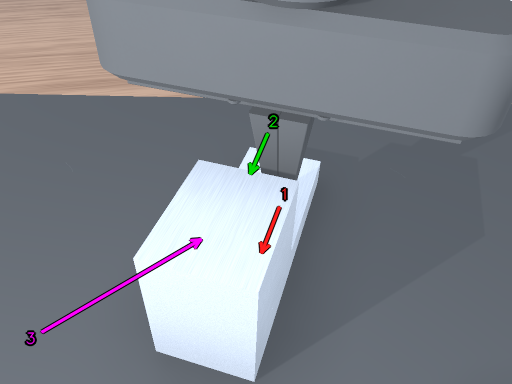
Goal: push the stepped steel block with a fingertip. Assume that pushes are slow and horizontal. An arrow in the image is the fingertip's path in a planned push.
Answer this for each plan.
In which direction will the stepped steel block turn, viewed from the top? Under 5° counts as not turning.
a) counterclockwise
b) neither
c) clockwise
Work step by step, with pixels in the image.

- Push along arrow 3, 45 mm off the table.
Center of mass: (238, 247)
Path: (42, 331) to (200, 239)
The line of the push goes through the center of mass.
The fingertip meets that side 58° from head-on, so it slides along it, and the force ends up right of the center of mass.
That turns it counterclockwise.
Answer: a
